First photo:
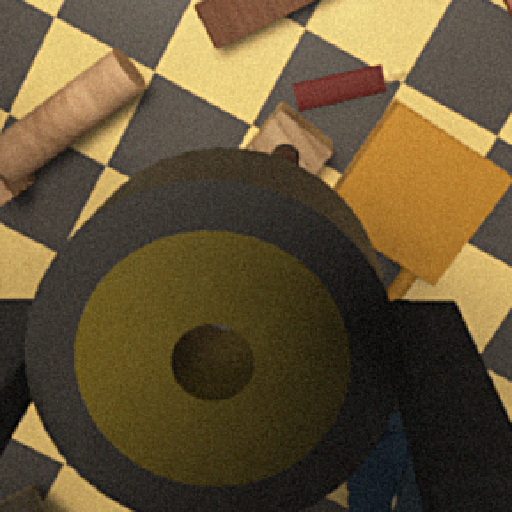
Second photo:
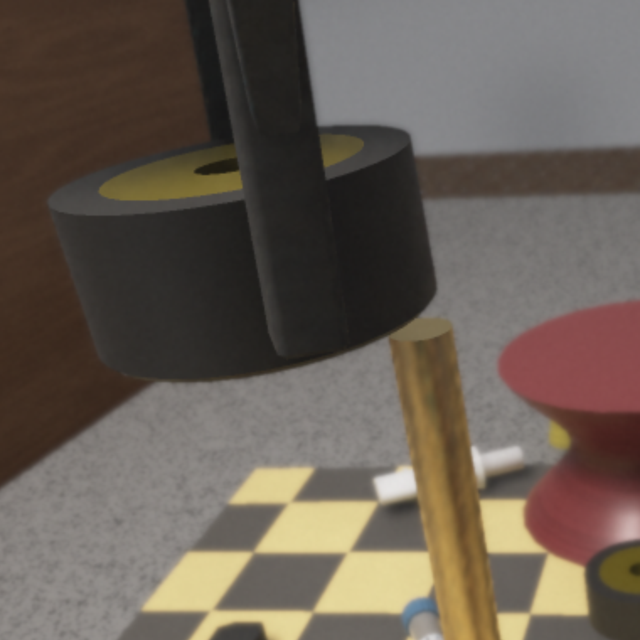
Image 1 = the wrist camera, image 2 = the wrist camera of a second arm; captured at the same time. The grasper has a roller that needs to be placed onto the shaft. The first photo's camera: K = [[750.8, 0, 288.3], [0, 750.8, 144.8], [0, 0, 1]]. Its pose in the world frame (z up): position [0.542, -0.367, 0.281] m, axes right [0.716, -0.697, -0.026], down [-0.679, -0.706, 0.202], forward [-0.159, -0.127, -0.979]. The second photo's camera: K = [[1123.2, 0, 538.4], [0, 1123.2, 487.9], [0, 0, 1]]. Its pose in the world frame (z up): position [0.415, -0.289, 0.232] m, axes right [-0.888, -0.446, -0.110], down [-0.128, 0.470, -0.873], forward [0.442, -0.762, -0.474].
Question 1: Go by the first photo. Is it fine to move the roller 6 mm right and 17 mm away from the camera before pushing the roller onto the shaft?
Yes. It's already straight, so go ahead.
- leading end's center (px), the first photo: (227, 297)
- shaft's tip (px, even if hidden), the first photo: (251, 397)
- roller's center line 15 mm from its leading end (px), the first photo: (215, 349)
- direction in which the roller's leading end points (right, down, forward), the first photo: [0.01, -0.19, 0.98]
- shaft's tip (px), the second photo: (420, 329)
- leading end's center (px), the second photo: (272, 317)
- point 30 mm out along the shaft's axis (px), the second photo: (378, 86)
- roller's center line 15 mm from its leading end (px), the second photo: (241, 193)
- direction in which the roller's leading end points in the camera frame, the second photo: [0.13, 0.88, 0.46]
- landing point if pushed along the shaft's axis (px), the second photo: (283, 366)
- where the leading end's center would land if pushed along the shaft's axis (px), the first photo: (232, 279)

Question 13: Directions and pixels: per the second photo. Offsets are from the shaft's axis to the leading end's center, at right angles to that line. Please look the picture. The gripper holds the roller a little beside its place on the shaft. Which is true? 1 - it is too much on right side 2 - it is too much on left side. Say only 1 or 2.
2

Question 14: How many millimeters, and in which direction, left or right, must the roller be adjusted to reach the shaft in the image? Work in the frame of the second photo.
18 mm, right

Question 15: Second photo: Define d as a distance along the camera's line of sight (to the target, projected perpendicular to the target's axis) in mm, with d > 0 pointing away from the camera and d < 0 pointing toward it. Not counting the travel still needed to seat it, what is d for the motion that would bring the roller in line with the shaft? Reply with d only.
5
